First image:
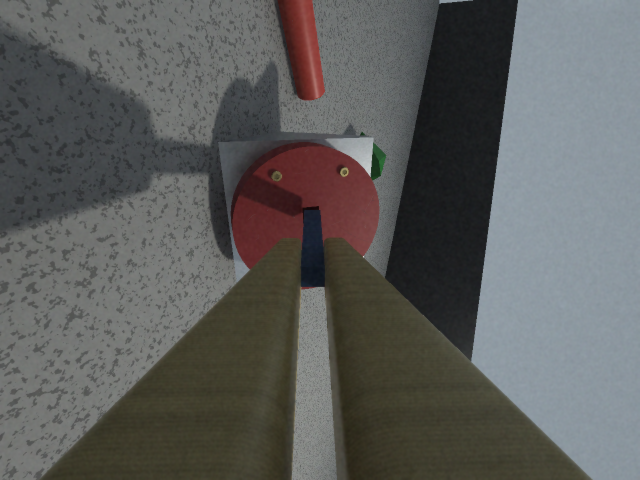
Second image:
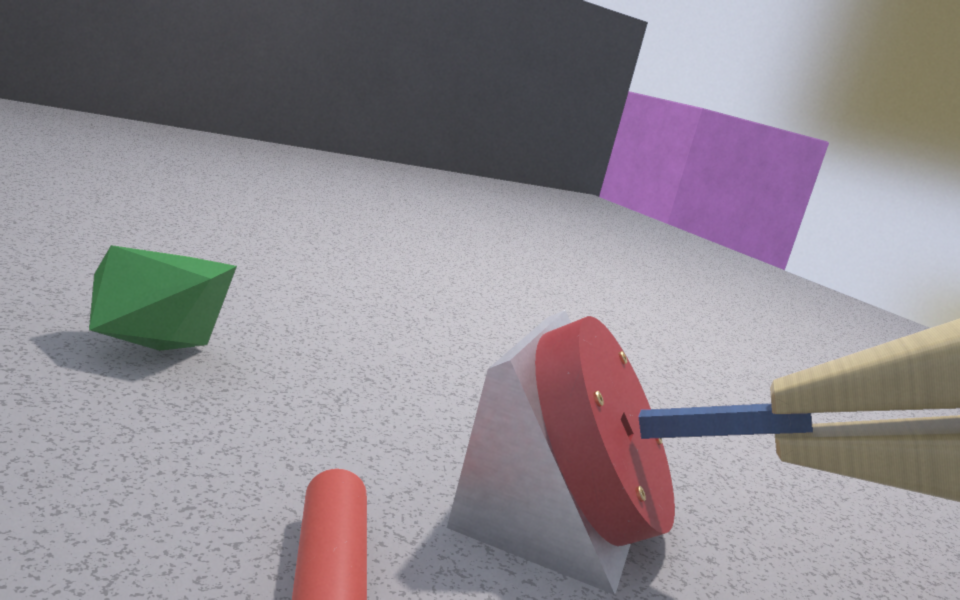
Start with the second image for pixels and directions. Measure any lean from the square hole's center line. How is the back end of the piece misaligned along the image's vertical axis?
Tilted down
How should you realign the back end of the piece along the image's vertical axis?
Tilt it up
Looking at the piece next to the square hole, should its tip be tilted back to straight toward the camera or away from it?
Its tip should be tilted back away from the camera.
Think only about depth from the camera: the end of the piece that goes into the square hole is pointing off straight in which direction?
Toward the camera
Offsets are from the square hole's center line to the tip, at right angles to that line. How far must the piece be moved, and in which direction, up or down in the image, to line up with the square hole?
0.7 mm up
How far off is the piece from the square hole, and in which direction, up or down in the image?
0.7 mm down
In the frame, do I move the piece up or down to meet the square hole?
up
